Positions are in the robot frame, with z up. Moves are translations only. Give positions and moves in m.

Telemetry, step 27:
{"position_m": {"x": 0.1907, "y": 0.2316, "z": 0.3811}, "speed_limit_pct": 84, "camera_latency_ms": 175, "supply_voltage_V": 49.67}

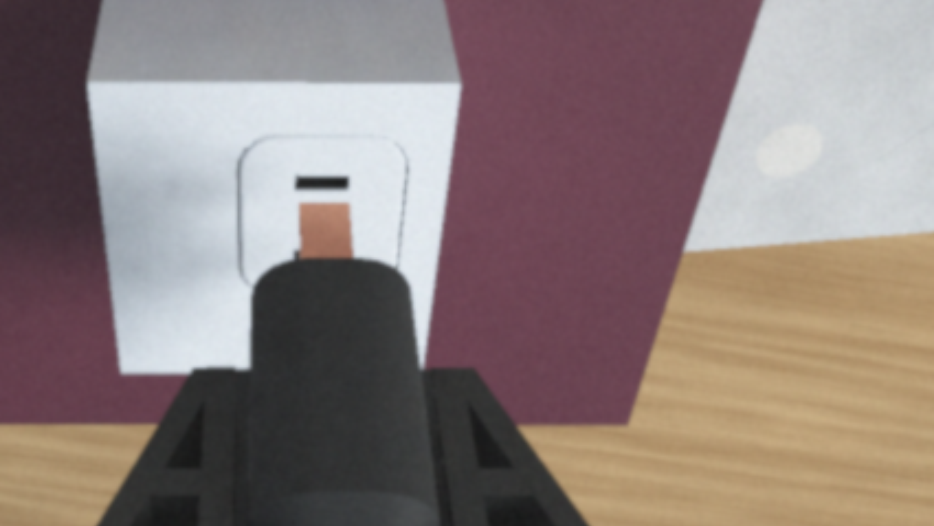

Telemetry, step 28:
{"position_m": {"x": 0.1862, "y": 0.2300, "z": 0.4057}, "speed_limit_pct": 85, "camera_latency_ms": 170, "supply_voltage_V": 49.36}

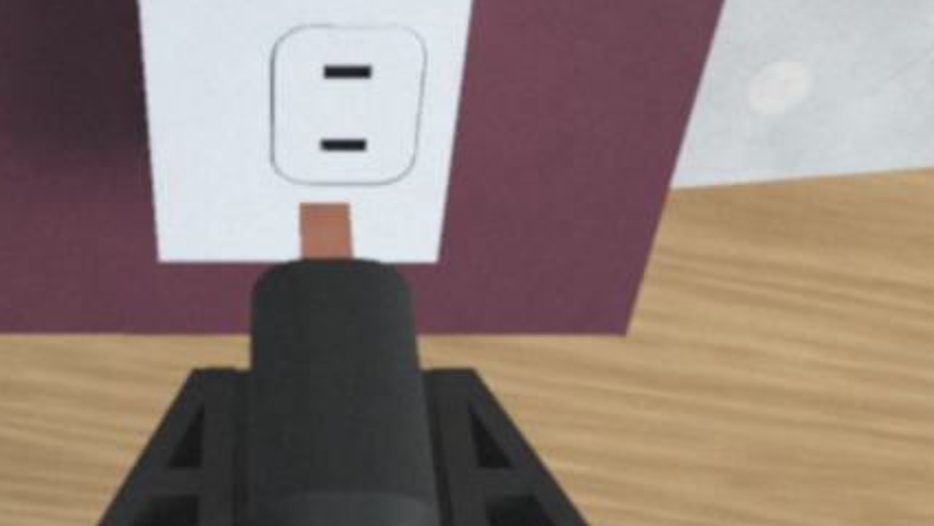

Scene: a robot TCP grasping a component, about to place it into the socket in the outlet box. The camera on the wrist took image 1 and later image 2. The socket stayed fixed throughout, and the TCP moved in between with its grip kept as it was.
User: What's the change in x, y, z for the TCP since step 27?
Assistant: {"x": -0.0045, "y": -0.0016, "z": 0.0246}

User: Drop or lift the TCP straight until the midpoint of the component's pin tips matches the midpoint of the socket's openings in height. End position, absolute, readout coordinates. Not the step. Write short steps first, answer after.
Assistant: Now at {"x": 0.1862, "y": 0.2300, "z": 0.4057}
Move by {"x": 0.0000, "y": 0.0000, "z": -0.0340}
x: 0.1862 + 0.0000 = 0.1862
y: 0.2300 + 0.0000 = 0.2300
z: 0.4057 - 0.0340 = 0.3717
Answer: {"x": 0.1862, "y": 0.2300, "z": 0.3717}

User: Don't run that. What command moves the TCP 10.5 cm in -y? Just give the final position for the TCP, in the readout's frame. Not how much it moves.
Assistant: {"x": 0.1862, "y": 0.1250, "z": 0.4057}

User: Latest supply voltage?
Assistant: 49.36 V
